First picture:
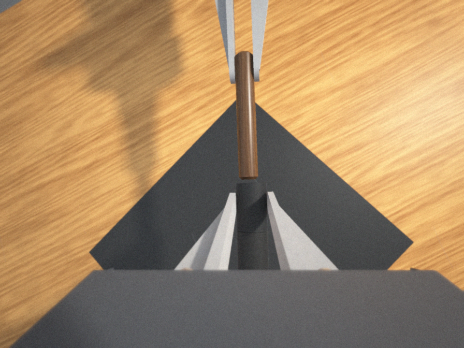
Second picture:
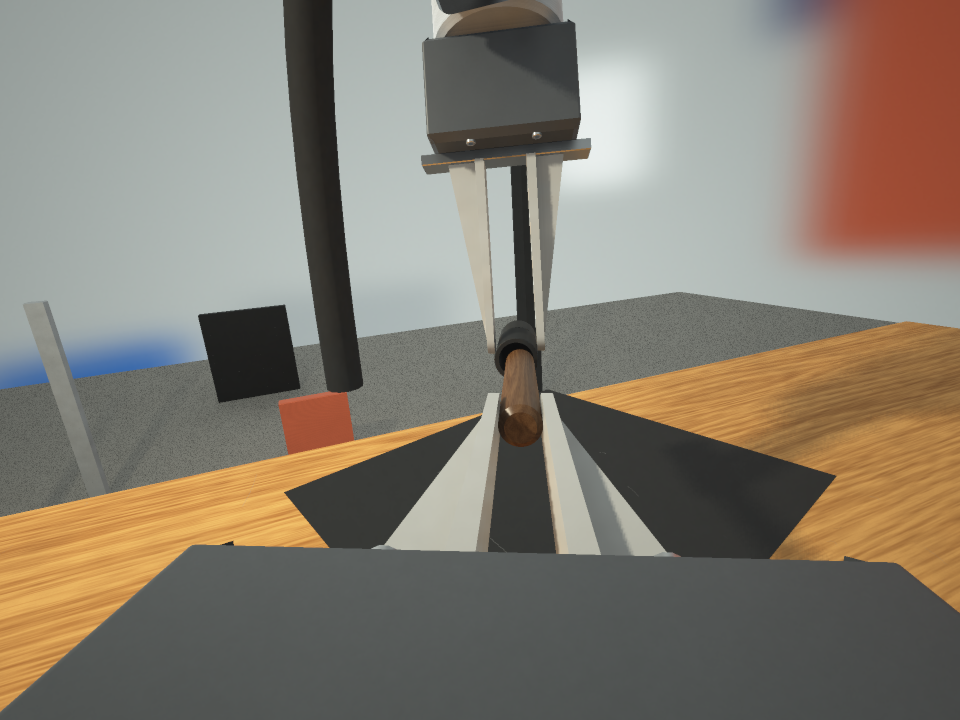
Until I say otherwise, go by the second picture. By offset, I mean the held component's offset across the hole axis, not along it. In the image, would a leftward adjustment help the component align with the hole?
Yes
